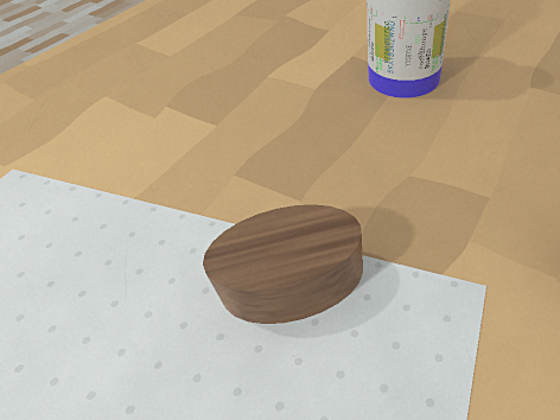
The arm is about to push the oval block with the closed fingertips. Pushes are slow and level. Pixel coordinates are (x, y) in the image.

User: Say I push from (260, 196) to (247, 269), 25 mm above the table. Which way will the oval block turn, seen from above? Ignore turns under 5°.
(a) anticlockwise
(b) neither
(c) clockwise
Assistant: a
